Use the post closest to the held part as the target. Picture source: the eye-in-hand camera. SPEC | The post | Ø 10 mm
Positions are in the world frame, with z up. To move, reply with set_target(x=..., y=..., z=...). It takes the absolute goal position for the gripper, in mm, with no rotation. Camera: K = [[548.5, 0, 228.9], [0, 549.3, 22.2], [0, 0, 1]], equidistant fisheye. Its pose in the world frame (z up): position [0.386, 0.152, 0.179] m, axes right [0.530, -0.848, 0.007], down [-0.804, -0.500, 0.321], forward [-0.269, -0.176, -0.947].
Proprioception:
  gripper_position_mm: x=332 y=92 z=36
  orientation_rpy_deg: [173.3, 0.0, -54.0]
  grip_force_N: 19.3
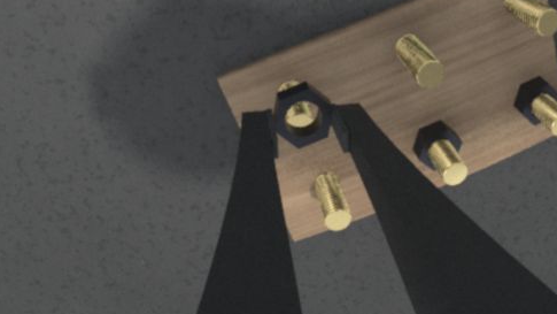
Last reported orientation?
[173.3, 0.0, -54.0]
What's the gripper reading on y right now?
92 mm
